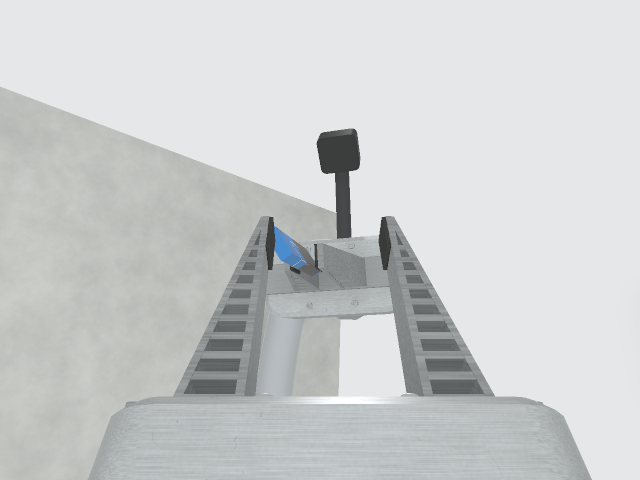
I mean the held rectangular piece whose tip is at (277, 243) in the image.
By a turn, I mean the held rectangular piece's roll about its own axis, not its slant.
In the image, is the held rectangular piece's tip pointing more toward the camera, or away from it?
toward
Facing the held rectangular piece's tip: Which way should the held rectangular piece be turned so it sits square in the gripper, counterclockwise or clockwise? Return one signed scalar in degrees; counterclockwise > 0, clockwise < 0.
-30.4
